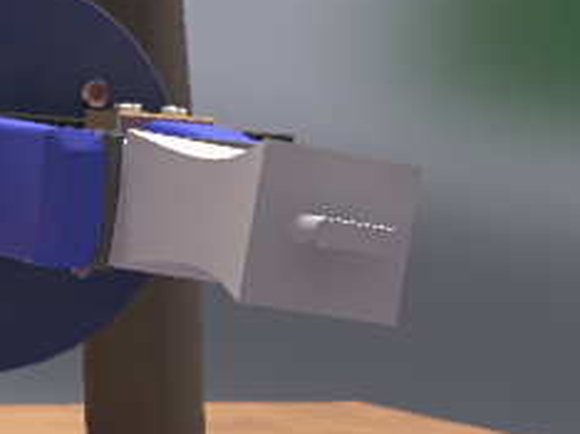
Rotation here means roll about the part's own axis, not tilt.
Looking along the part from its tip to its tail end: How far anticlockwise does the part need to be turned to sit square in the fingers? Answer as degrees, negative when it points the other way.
6
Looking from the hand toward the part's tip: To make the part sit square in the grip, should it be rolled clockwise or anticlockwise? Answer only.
clockwise
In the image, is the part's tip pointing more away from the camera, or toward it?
toward
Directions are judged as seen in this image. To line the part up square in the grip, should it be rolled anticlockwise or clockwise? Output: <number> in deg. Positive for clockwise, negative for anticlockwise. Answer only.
-6
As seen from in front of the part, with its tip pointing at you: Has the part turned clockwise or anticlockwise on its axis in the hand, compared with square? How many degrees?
6° clockwise
